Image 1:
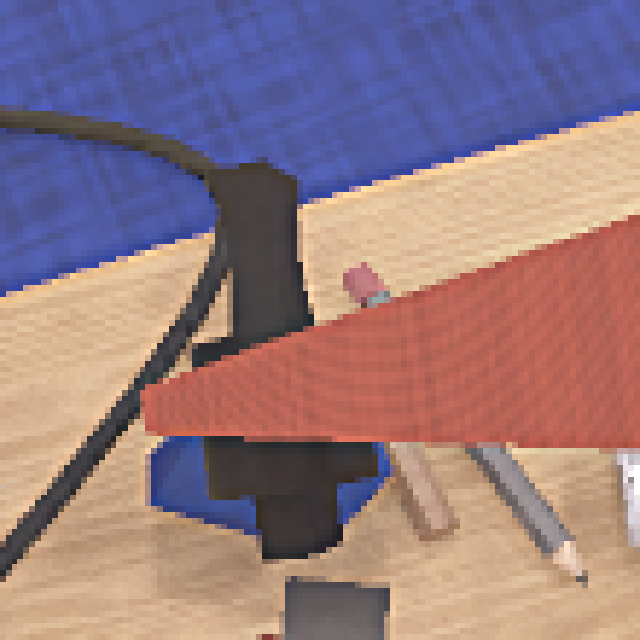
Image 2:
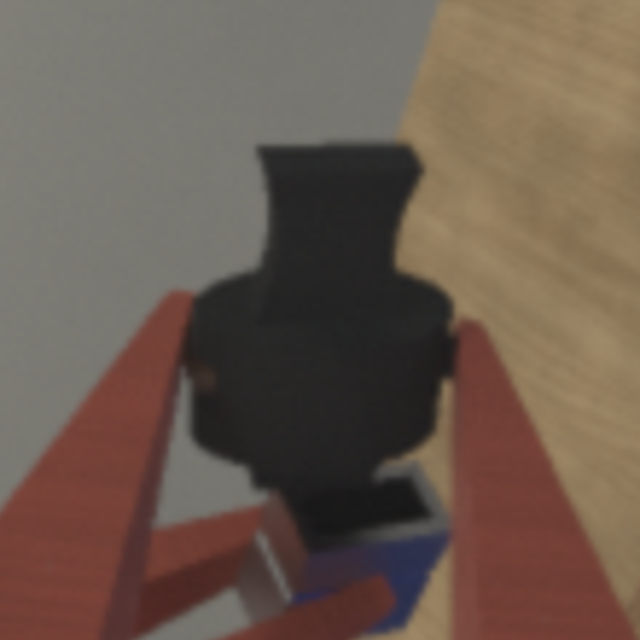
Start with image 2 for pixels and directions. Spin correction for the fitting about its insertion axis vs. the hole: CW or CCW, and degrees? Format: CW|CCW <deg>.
CCW 12

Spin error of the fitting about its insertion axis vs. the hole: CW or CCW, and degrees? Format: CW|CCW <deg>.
CW 12

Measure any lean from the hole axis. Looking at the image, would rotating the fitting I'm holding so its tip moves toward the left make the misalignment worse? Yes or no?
No

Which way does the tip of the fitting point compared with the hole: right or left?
Right

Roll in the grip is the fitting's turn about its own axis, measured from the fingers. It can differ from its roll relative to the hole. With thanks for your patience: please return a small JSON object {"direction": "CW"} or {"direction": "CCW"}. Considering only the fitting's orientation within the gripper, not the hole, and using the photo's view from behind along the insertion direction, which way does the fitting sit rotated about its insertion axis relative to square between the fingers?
{"direction": "CCW"}

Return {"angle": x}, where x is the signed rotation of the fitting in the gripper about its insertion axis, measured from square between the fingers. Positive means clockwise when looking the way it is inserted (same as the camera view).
{"angle": -16}

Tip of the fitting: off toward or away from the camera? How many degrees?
Toward, 7°

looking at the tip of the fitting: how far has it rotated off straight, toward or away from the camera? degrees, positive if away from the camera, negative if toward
-7°

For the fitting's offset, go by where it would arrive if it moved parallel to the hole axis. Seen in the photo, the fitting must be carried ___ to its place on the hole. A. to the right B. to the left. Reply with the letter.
A

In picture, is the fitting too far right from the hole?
No

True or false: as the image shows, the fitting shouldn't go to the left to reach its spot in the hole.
True
